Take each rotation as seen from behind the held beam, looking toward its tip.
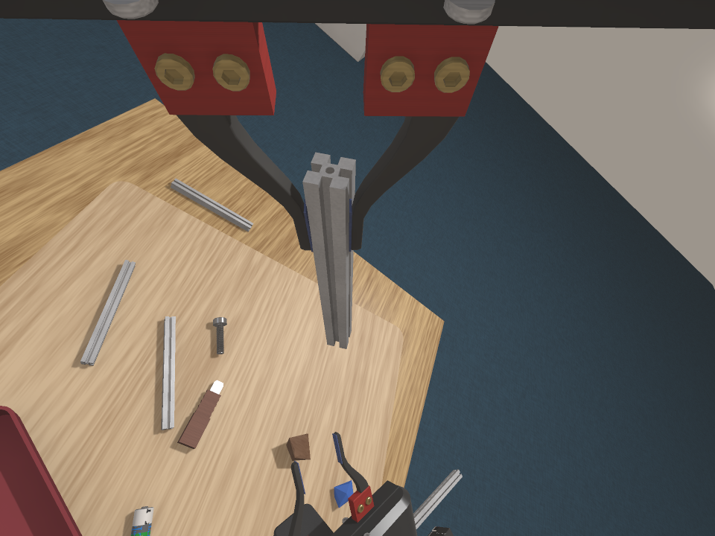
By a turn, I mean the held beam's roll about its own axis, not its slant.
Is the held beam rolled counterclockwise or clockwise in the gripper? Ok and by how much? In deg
14.8 degrees clockwise
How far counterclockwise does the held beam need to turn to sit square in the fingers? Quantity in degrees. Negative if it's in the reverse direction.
14.8
